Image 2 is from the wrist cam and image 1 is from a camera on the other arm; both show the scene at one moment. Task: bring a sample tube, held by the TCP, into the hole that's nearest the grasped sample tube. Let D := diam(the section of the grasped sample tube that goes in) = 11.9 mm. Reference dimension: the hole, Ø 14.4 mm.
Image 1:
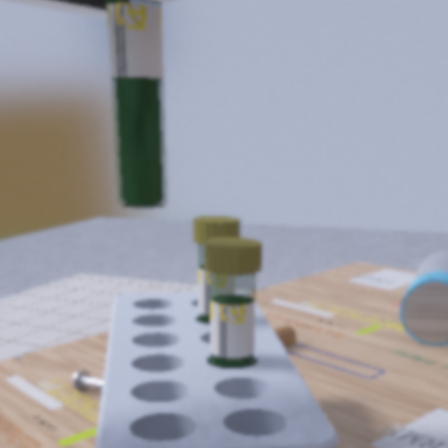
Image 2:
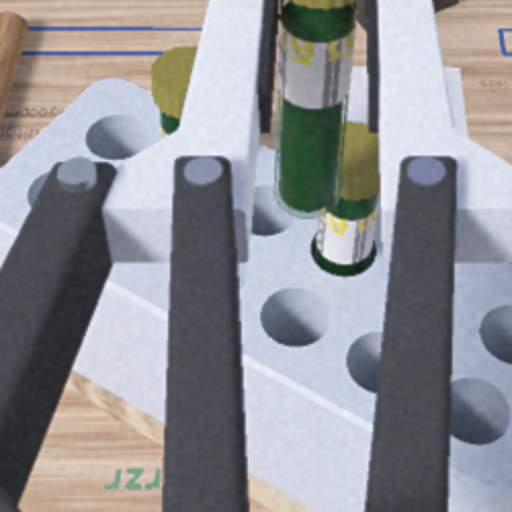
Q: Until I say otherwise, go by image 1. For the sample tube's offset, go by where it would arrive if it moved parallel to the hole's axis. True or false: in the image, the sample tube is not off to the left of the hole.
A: False
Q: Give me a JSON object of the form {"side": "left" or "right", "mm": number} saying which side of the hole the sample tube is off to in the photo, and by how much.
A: {"side": "left", "mm": 2}
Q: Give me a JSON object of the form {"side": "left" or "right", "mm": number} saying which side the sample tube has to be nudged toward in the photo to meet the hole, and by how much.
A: {"side": "right", "mm": 2}
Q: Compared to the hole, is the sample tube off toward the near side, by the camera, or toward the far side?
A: Toward the near side, 2 mm.
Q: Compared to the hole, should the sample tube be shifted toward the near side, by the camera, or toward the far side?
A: Toward the far side, 2 mm.
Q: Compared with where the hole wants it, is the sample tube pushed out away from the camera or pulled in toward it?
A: Pulled in
